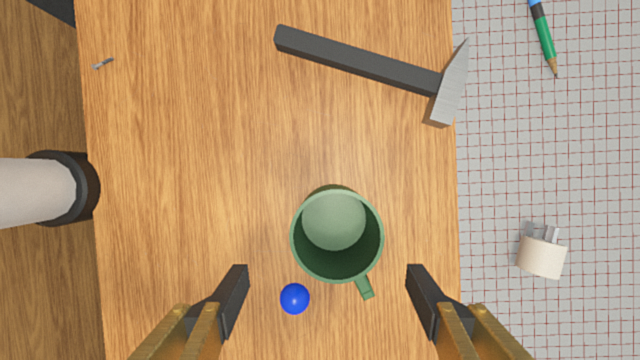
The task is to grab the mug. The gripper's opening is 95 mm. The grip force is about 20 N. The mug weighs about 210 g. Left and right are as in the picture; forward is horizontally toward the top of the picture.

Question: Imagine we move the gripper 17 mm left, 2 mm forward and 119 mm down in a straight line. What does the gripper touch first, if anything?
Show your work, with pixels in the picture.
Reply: Path of the gripper's tip: (326, 275) to (310, 227)
Height above the table: 145 mm to 26 mm
After 61 mm, a finger hits the mug at (381, 251).
Answer: The mug
